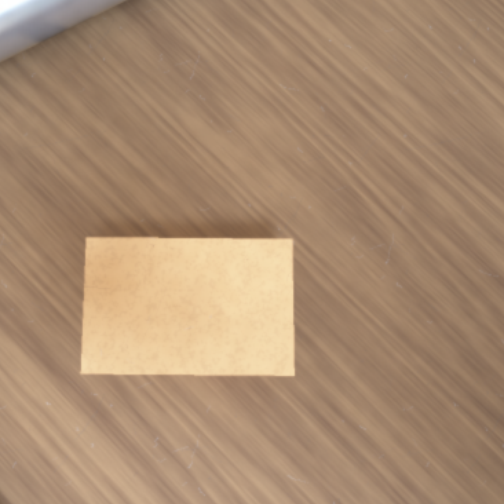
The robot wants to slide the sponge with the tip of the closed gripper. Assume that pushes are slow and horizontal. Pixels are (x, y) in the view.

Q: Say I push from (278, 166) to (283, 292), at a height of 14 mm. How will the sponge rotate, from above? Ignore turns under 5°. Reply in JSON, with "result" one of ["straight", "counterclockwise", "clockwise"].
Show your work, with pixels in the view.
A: In the view, it goes mostly down.
The center of mass is at (189, 305).
The push's line passes right of the center of mass.
Pushing down, right of the center of mass, turns it clockwise.
Answer: {"result": "clockwise"}
